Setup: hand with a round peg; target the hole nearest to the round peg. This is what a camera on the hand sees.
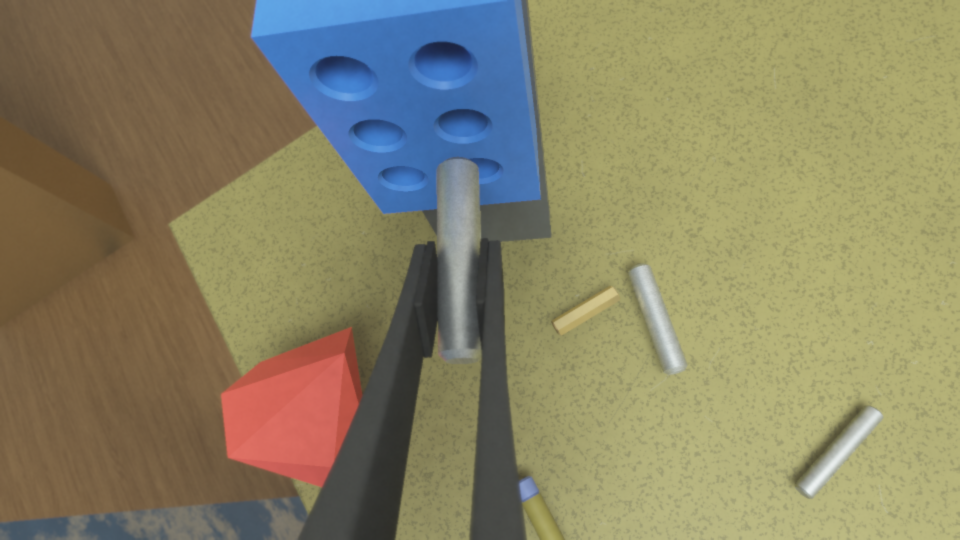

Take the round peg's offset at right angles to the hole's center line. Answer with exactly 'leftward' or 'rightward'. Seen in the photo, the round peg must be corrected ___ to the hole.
rightward
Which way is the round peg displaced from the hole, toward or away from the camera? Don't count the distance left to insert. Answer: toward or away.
away
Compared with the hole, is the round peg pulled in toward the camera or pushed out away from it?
Pushed out
